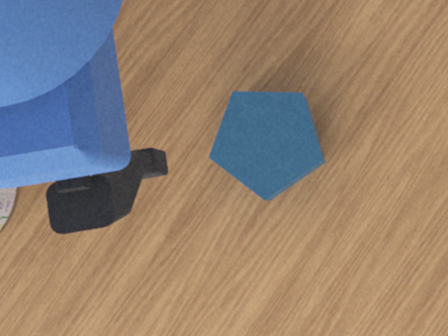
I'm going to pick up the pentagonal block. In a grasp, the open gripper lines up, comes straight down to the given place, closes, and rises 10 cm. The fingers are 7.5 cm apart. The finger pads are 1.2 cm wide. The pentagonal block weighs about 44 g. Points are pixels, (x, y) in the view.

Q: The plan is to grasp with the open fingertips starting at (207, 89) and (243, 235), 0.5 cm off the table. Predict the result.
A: It slips out as the fingers close.
